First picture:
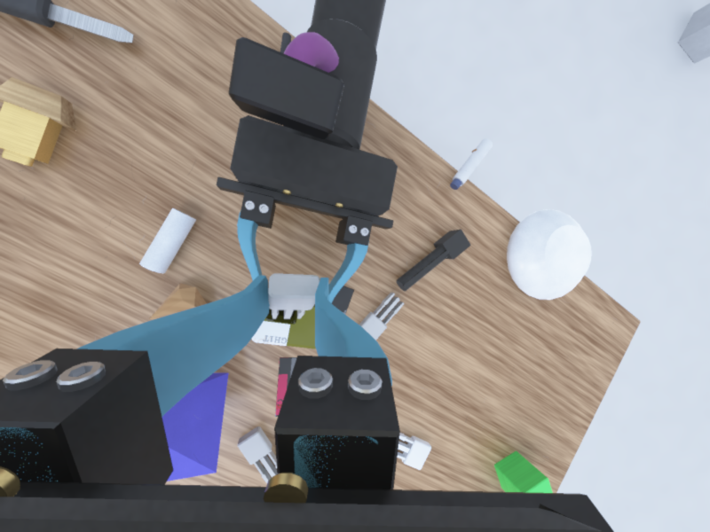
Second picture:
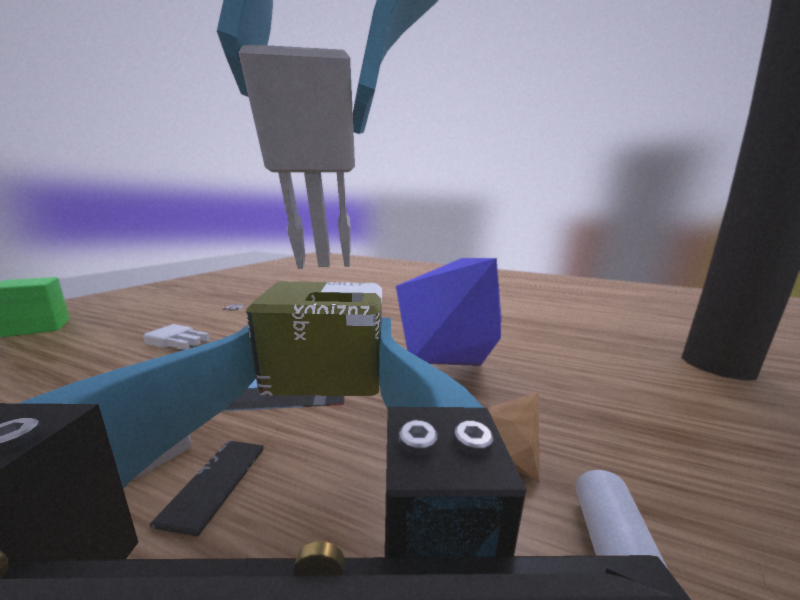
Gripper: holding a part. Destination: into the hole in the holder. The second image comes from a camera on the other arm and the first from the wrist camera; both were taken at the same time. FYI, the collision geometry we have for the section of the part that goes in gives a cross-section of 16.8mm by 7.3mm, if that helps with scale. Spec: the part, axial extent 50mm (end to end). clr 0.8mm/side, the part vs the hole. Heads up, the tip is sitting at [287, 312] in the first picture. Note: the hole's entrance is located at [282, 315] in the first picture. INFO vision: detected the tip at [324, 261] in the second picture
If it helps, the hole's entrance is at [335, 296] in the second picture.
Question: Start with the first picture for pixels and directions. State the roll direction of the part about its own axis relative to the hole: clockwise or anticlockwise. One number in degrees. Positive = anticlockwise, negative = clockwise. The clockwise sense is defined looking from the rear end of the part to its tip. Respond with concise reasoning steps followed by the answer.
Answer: Across its tip, its midline runs from [273, 312] to [300, 312]
Matched to the hole, that would run from [273, 310] to [300, 314]
So it's rolled about 8° anticlockwise
Answer: 8

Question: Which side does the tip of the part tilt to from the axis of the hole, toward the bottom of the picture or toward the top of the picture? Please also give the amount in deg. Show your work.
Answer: Tip at [287, 312]
50 mm back along its center line: [295, 285]
If it were straight, that would be at [289, 330]
The difference has a component of 43.9 px toward the top of the picture
At about 2.52 px/mm, that's 43.9 / 2.52 = 17.4 mm
Its rear end leans asin(17.4 / 50) = 20° that way, so its tip points toward the bottom of the picture
Answer: 20° down

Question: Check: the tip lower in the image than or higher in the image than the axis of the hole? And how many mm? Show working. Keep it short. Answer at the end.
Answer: Tip at [287, 312], hole at [282, 315]
Gap along the axis ≈ 13.0 mm
Pushed straight in, it lands at [286, 309]
Its miss has a component of 5.8 px toward the top of the picture
Scale that way ≈ 1.64 px/mm
Offset = 5.8 / 1.64 = 3.5 mm
Answer: 3.5 mm higher

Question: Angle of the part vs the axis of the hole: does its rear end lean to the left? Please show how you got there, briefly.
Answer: Tip at [287, 312]
50 mm back along its center line: [295, 285]
If it were straight, that would be at [289, 330]
The difference has a component of 6.7 px to the right
At about 2.58 px/mm, that's 6.7 / 2.58 = 2.6 mm
Its rear end leans asin(2.6 / 50) = 3° that way, so its tip points to the left
Answer: No
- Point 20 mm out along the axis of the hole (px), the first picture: [282, 321]
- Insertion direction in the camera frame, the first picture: [-0.26, 0.02, 0.97]
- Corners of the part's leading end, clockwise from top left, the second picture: [299, 255], [349, 253], [350, 266], [297, 269]
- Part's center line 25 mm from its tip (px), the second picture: [313, 177]
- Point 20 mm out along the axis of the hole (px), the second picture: [332, 235]
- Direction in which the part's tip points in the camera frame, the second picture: [-0.05, 0.76, 0.65]
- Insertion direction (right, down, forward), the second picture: [-0.03, 0.94, 0.34]
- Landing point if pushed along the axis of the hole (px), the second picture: [326, 301]

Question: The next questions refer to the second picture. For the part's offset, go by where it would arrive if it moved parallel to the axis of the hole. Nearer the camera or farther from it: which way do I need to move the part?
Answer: Farther from it.

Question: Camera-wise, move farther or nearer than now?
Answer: Farther

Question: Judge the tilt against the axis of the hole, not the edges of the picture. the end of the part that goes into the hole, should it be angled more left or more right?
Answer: left

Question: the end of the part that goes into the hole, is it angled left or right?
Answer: right
